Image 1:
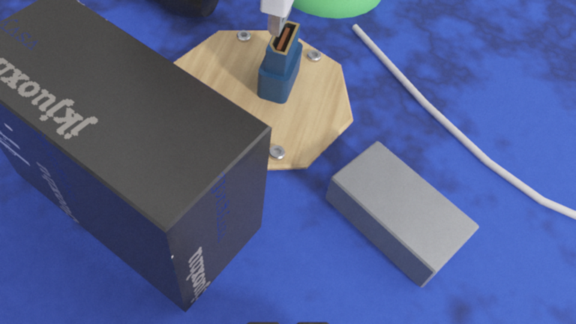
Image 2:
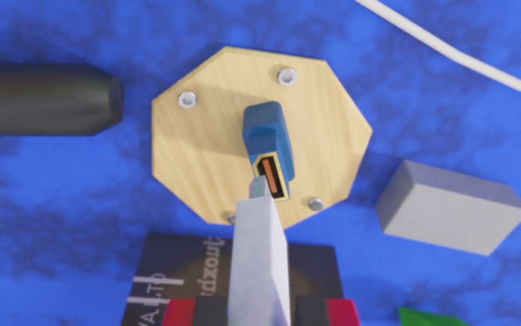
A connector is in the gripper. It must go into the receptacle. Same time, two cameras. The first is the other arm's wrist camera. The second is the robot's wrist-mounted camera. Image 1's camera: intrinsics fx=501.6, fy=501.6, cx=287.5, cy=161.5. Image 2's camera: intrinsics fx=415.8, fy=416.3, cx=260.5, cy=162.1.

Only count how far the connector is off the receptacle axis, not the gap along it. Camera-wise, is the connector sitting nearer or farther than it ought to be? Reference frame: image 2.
farther

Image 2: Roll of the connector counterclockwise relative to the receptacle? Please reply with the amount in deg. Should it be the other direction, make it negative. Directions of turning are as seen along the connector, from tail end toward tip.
0
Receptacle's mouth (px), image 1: [283, 36]
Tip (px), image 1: [278, 22]
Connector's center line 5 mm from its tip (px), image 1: [279, 10]
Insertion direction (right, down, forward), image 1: [-0.09, 0.55, 0.83]
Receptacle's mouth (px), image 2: [270, 178]
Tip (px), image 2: [262, 197]
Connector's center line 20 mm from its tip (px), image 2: [261, 259]
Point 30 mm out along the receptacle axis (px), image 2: [272, 271]
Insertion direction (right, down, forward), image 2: [0.00, -0.60, 0.80]
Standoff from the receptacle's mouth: 0.6 cm
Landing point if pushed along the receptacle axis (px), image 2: [262, 182]
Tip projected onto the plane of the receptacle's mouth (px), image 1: [277, 36]

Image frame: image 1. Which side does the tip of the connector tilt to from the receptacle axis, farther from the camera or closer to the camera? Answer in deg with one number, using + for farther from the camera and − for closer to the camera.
0
